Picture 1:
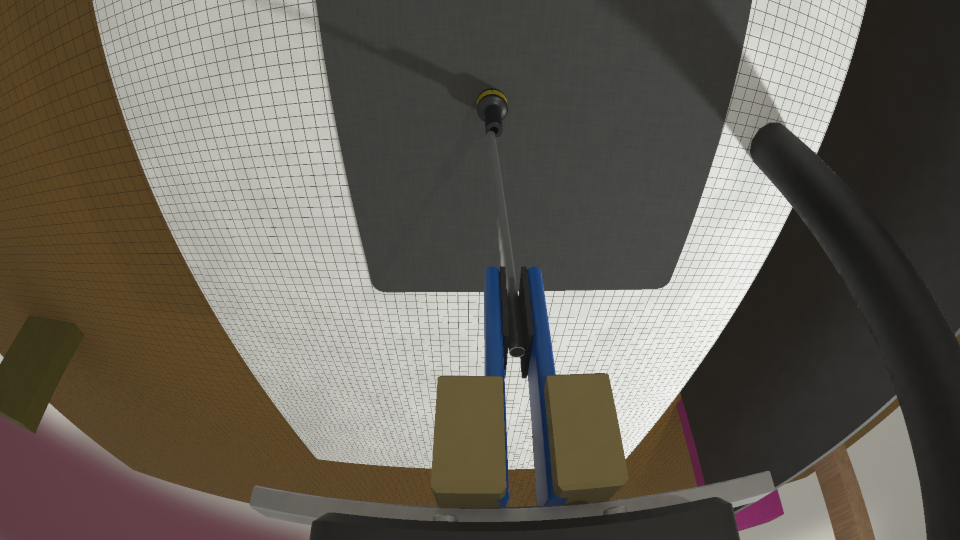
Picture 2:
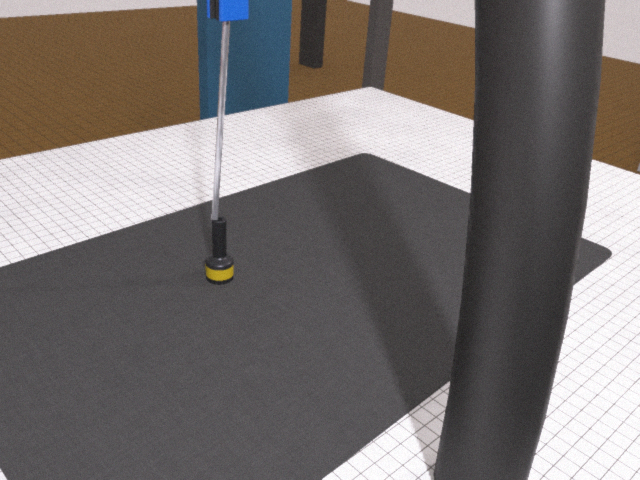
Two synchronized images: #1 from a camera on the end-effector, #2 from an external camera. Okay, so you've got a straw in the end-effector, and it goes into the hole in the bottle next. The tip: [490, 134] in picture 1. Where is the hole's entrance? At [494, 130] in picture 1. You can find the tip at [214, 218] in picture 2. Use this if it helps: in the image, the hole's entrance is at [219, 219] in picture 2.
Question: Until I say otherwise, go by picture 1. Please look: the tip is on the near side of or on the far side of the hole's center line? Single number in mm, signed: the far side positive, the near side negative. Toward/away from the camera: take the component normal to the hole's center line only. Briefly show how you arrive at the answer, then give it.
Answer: Picture 1: tip at [490, 134], hole at [494, 130]
Picture 2: tip at [214, 218], hole at [219, 219]
Let g be the gap along the axis, d the offset away from picture 1's camera, and s the offset to the right in picture 1
s ≈ -2.1 mm
In picture 1 it looks 2.3 mm out along the axis: 0.41 g + 0.91 d + 0.01 s = 2.3
In picture 2 it looks 0.3 mm out along the axis: 0.89 g - 0.3 d - 0.35 s = 0.3
Solving: g = 0.3 mm, d = 2.4 mm
Answer: 2.4

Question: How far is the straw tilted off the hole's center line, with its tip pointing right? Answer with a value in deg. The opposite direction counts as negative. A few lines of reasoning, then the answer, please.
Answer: Tip at [490, 134]
50 mm back along its center line: [495, 168]
If it were straight, that would be at [493, 174]
The difference has a component of 2.3 px right
At about 1.94 px/mm, that's 2.3 / 1.94 = 1.2 mm
Its tail end leans asin(1.2 / 50) = 1° that way, so its tip points left
Answer: -1

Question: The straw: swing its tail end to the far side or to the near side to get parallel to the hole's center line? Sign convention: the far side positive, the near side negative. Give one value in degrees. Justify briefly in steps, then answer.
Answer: Tip at [490, 134]
50 mm back along its center line: [495, 168]
If it were straight, that would be at [493, 174]
The difference has a component of 5.9 px to the near side
At about 1.67 px/mm, that's 5.9 / 1.67 = 3.5 mm
Its tail end leans asin(3.5 / 50) = 4° that way, so its tip points to the far side
Answer: 4
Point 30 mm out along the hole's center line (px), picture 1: [495, 152]
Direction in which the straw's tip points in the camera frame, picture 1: [-0.02, -0.63, 0.78]
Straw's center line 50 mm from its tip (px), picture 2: [218, 155]
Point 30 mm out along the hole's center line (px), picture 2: [218, 182]
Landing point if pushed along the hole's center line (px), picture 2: [214, 219]
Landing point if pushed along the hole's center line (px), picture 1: [490, 134]

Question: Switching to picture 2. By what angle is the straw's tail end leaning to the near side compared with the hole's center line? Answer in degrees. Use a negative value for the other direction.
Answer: -2

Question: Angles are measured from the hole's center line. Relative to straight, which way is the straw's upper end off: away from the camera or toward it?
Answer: Its upper end is off away from the camera.

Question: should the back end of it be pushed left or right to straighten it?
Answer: left

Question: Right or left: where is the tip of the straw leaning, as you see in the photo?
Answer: left
